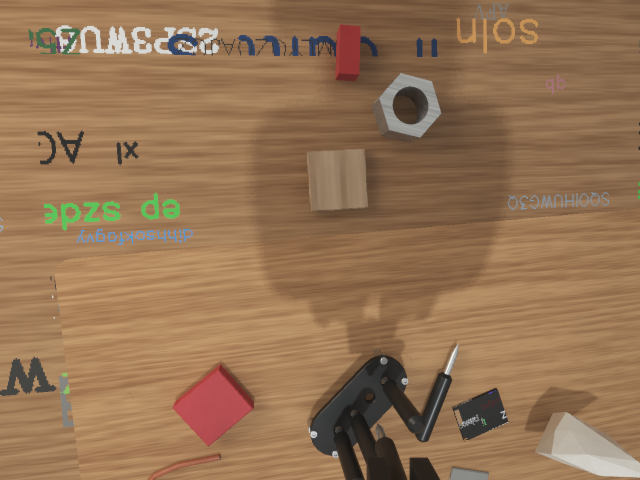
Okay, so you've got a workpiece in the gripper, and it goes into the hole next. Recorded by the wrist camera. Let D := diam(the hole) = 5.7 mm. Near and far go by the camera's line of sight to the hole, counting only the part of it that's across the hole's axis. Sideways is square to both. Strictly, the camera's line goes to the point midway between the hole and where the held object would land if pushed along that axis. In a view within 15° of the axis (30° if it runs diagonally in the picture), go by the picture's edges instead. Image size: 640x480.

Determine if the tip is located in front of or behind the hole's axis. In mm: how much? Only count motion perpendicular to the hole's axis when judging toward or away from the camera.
In front, 7 mm
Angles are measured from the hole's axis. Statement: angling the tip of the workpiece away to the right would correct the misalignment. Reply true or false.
false
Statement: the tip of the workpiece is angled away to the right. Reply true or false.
true
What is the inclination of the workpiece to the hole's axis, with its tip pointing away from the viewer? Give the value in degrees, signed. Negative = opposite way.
6.7
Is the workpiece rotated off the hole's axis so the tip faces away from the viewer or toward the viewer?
Away
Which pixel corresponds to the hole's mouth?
(370, 398)
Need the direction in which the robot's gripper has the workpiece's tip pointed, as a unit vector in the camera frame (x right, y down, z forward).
[0.00, 0.00, 1.00]
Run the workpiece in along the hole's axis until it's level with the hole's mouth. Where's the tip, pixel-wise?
(360, 391)
